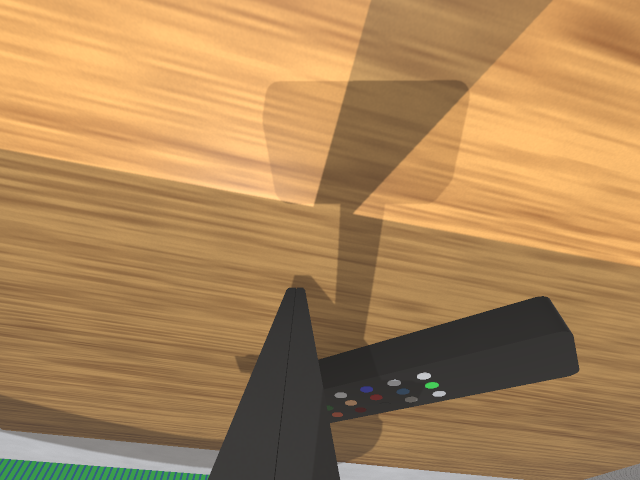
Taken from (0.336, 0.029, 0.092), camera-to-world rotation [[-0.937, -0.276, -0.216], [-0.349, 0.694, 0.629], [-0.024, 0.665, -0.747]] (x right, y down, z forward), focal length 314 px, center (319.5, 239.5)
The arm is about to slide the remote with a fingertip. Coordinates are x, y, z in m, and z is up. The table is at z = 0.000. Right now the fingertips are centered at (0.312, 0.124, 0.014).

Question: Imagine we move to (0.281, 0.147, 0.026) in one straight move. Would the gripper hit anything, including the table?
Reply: No

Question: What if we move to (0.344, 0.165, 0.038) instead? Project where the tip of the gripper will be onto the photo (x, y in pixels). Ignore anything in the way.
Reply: (183, 380)
